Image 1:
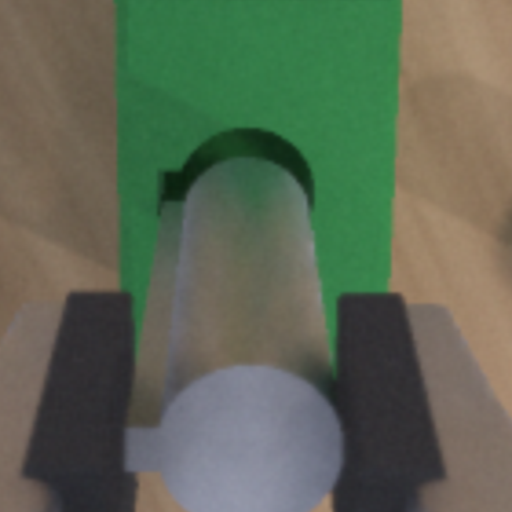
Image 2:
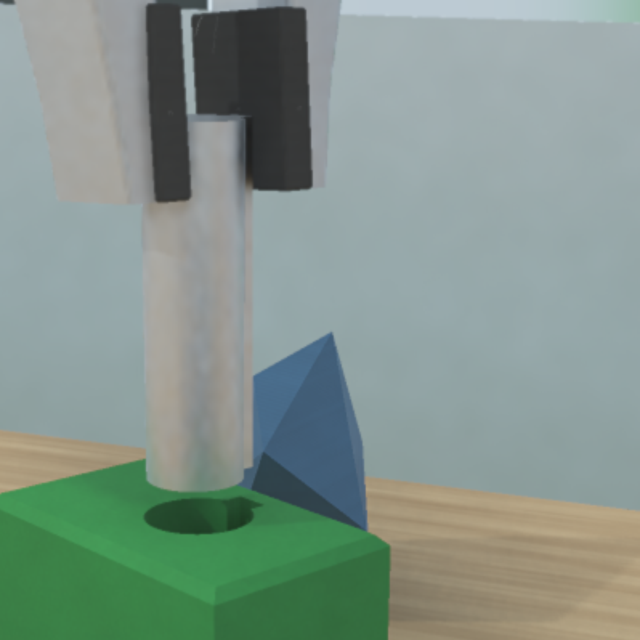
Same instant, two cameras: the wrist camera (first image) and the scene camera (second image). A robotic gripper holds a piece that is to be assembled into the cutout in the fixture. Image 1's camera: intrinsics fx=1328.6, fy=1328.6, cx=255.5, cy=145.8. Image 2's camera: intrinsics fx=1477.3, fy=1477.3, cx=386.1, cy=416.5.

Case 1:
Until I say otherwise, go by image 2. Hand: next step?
It's lined up and straight, so guide it straight in.
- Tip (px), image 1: (246, 217)
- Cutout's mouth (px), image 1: (246, 193)
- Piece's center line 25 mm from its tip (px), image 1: (247, 293)
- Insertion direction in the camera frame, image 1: [-0.01, -0.29, 0.96]
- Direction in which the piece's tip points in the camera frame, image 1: [-0.01, -0.29, 0.96]
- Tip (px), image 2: (195, 476)
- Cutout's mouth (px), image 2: (199, 515)
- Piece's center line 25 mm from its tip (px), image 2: (194, 331)
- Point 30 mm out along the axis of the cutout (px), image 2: (197, 343)
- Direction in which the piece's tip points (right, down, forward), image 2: [-0.03, 0.96, 0.27]
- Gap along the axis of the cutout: 6.7 mm
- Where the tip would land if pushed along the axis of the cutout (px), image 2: (195, 514)
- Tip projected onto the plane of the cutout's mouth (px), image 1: (246, 200)
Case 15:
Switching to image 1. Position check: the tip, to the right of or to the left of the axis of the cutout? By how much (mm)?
0.0 mm
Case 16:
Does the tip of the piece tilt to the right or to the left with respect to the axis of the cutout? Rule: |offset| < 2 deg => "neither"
neither
